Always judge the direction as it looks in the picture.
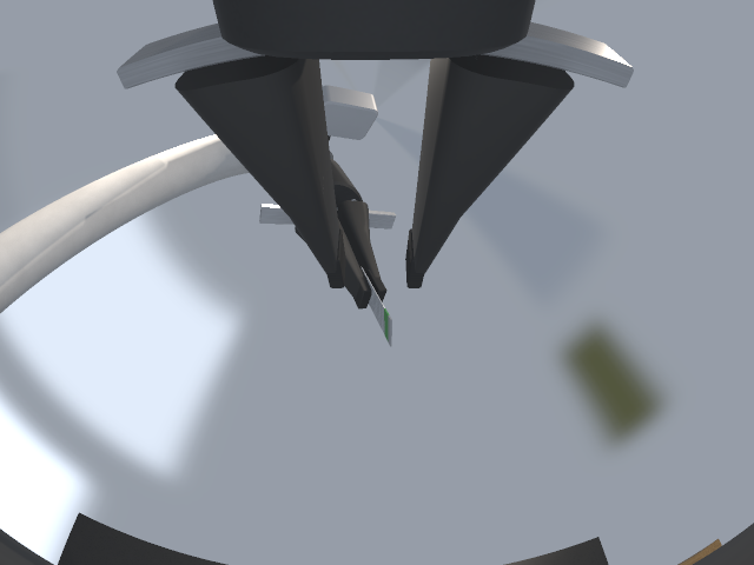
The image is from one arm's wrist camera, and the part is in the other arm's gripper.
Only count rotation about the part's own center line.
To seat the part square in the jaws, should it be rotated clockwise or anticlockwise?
Clockwise
